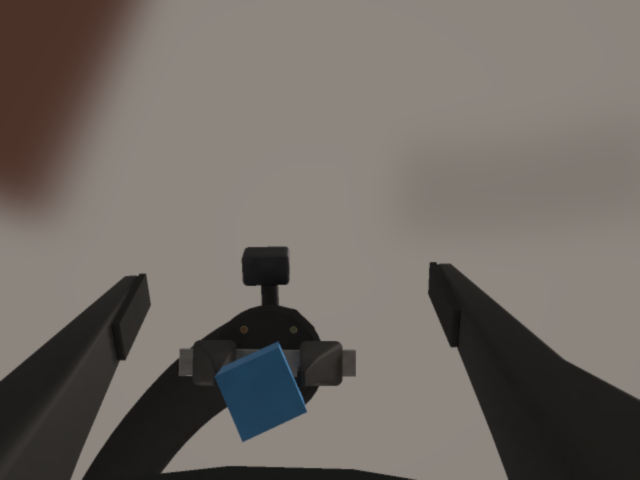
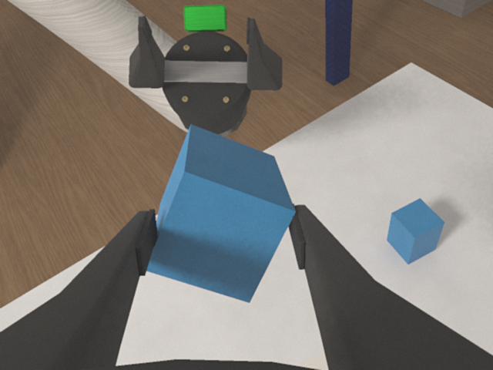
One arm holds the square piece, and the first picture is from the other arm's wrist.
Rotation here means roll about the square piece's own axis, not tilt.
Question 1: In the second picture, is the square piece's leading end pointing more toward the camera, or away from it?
away

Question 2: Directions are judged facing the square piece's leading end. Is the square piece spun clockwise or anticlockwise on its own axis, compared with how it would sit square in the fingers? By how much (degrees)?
25 degrees anticlockwise
